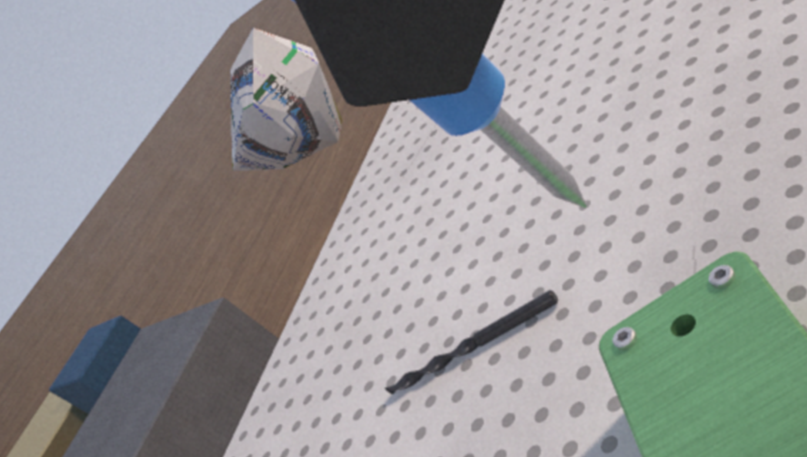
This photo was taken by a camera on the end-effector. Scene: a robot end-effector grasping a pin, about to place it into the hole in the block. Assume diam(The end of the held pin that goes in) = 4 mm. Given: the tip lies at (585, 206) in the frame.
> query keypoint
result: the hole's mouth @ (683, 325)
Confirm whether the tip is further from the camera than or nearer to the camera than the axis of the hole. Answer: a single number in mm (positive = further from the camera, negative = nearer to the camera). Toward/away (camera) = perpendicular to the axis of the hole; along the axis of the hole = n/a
0

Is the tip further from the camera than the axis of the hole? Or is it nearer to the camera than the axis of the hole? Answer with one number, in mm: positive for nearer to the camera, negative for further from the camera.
0

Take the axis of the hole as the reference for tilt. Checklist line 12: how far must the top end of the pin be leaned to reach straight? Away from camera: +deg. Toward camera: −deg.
11°

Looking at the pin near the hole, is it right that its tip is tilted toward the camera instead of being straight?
No
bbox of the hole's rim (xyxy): [670, 314, 695, 336]
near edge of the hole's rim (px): (689, 333)
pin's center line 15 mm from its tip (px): (525, 151)
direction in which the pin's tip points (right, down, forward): [0.63, 0.44, 0.64]
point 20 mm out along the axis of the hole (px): (622, 251)
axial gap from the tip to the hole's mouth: 31 mm
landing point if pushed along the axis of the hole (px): (683, 325)
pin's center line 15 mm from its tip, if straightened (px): (526, 135)
